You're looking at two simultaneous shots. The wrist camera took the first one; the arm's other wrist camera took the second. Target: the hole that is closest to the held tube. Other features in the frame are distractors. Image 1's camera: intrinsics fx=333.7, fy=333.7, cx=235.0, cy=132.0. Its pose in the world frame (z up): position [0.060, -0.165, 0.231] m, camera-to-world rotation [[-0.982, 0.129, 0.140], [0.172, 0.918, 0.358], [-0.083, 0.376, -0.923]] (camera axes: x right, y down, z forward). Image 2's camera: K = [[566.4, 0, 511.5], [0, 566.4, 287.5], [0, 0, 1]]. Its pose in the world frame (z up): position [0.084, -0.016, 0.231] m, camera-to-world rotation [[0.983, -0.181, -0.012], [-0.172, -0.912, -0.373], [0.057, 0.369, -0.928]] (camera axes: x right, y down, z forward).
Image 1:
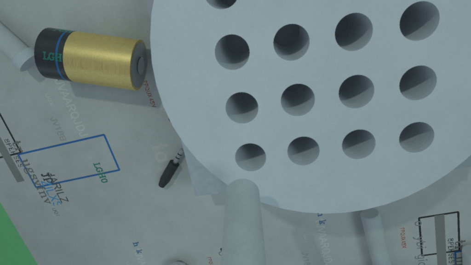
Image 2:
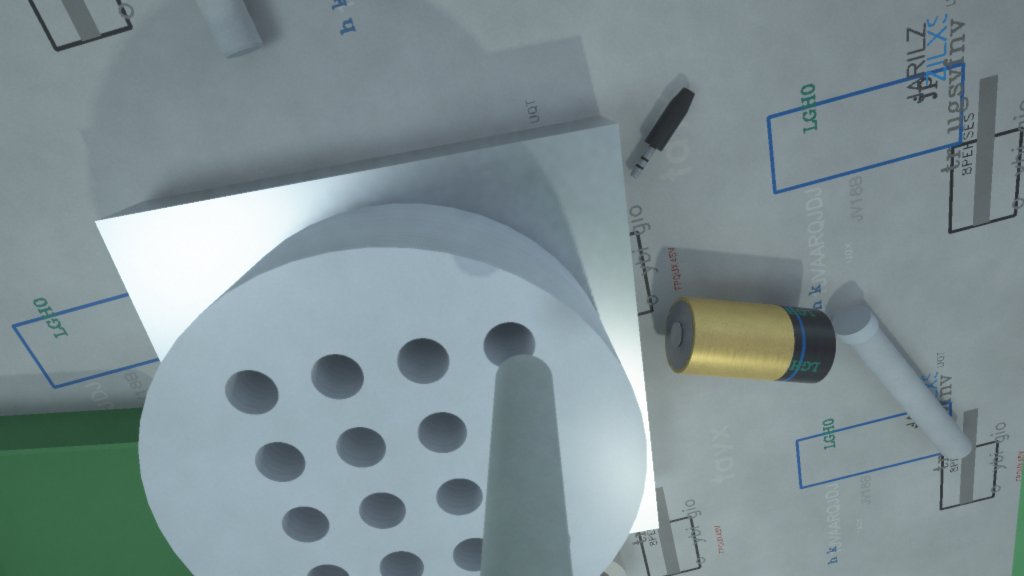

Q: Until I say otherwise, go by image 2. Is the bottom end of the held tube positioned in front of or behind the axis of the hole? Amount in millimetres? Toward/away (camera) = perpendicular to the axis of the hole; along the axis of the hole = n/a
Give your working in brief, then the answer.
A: Image 2: tip at (523, 377), hole at (509, 345)
Image 1: tip at (242, 192), hole at (250, 157)
Let g be the gap along the axis, d the offset away from image 2's camera, and s the offset to the right in image 2
s ≈ 2.7 mm
In image 2 it looks 8.3 mm out along the axis: 0.46 g + 0.89 d - 0.02 s = 8.3
In image 1 it looks 15.0 mm out along the axis: 0.45 g - 0.88 d + 0.16 s = 15.0
Solving: g = 25.2 mm, d = -3.7 mm
Final answer: In front, 3.7 mm
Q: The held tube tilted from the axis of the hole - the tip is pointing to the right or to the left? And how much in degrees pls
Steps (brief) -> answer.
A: Tip at (523, 377)
50 mm back along its center line: (525, 532)
If it were straight, that would be at (546, 531)
The difference has a component of 20.7 px to the left
At about 5.95 px/mm, that's 20.7 / 5.95 = 3.5 mm
Its tail end leans asin(3.5 / 50) = 4° that way, so its tip points to the right
Final answer: Right, 4°
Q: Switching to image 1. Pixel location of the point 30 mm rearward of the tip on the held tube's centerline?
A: (243, 238)
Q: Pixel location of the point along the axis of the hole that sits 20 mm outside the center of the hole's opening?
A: (248, 177)
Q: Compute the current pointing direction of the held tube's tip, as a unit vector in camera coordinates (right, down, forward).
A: [0.01, -0.37, 0.93]
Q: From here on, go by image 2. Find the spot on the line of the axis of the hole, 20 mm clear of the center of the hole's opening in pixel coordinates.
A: (513, 381)
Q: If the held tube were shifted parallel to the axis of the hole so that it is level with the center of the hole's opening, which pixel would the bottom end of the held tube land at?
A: (517, 333)
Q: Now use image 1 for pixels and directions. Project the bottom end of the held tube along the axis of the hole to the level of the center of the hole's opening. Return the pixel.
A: (245, 164)
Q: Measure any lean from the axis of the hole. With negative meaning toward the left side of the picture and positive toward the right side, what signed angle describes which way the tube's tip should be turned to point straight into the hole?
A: +4°
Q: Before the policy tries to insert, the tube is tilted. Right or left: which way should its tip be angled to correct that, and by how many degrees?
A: Right, 4 degrees
